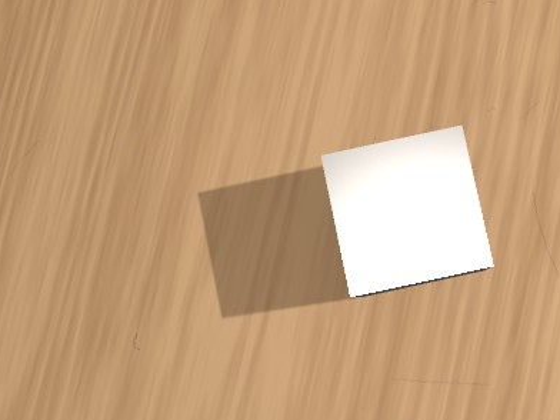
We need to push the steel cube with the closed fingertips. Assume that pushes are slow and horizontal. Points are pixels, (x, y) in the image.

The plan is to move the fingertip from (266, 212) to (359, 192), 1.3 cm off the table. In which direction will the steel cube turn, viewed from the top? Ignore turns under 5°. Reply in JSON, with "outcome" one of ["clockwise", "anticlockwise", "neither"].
{"outcome": "clockwise"}
